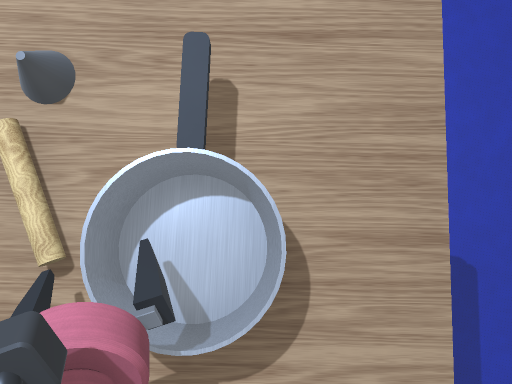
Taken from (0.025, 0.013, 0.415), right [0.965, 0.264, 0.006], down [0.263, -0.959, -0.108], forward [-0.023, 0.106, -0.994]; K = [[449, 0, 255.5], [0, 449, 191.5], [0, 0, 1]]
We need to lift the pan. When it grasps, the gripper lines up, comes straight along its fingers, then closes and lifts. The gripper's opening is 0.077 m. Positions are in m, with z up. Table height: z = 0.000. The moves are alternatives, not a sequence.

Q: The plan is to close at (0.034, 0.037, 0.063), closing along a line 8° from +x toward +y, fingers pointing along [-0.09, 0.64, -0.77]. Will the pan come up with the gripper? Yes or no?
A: No

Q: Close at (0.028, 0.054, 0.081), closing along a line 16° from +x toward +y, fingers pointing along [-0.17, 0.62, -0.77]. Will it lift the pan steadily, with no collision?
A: No
